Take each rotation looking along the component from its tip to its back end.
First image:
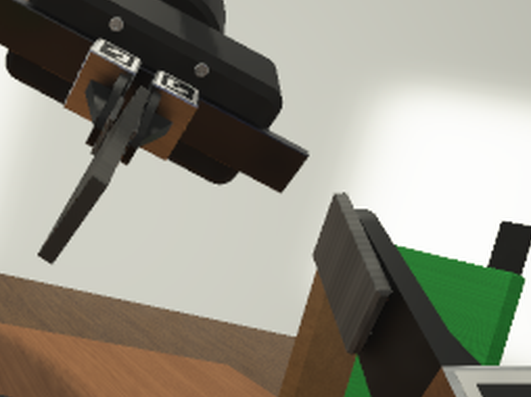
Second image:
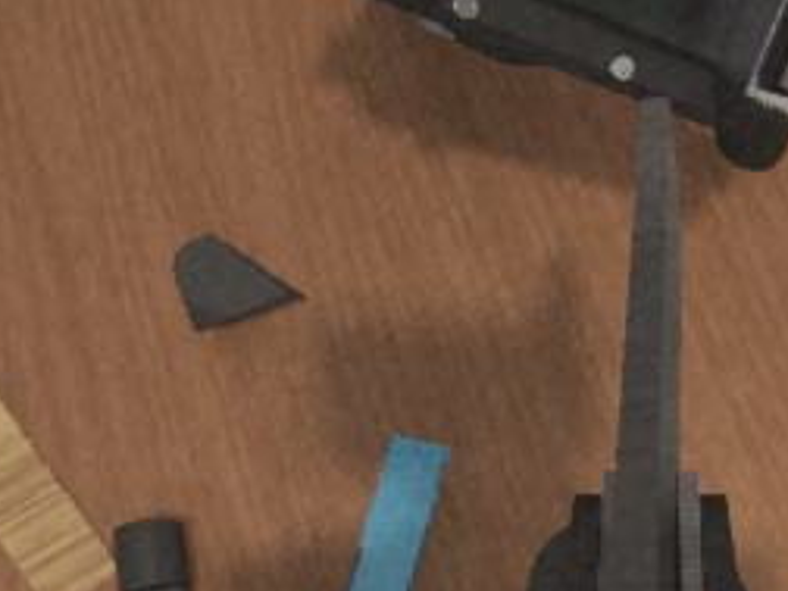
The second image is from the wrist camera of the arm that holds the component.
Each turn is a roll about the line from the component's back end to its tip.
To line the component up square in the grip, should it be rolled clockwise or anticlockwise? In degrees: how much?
anticlockwise, 5.8°
